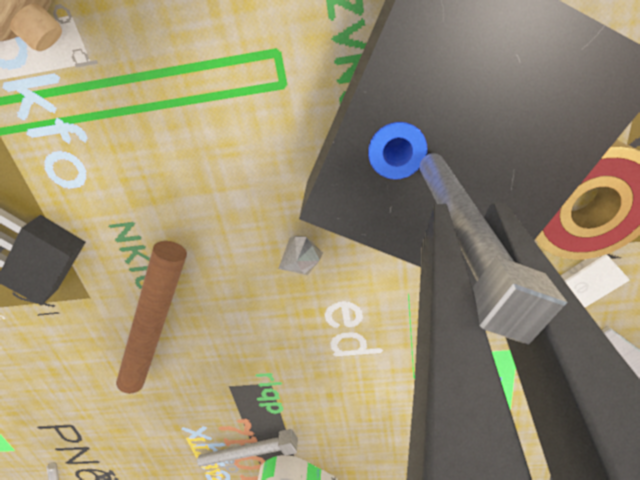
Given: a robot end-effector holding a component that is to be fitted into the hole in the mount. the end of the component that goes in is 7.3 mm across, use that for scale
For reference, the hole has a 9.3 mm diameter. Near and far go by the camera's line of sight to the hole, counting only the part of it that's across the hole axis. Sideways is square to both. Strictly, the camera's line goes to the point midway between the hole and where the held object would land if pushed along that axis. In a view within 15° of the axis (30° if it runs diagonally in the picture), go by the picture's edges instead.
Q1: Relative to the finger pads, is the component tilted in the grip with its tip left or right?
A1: Right

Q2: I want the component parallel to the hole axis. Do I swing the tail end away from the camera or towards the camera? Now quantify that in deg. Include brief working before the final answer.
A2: If it were straight, the component would be seen about 22° from end-on
It's seen about 25° from end-on
Its tail end leans 25 - 22 = 3° away from the camera, so its tip points towards the camera
So: 3 deg towards

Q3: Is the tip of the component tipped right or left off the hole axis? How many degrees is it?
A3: 1 deg left

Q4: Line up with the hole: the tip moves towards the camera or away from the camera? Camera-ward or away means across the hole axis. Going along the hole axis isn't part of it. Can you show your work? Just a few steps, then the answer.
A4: Tip at (431, 164), hole at (397, 152)
Gap along the axis ≈ 1.7 mm
Pushed straight in, it lands at (430, 162)
Its miss has a component of 23.1 px away from the camera
Scale that way ≈ 3.07 px/mm
Offset = 23.1 / 3.07 = 7.5 mm
So: Towards

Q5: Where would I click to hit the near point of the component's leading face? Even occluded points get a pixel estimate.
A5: (428, 156)

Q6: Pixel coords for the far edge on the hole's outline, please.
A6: (403, 165)

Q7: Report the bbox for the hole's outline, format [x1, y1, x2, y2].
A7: [382, 137, 413, 166]

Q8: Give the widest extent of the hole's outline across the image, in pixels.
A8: 31

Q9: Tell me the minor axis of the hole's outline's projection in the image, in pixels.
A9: 29

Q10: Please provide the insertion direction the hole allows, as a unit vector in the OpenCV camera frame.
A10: [0.05, -0.51, 0.86]

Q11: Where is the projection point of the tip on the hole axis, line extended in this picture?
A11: (398, 154)

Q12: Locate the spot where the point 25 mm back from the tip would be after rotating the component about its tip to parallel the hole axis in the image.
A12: (449, 197)
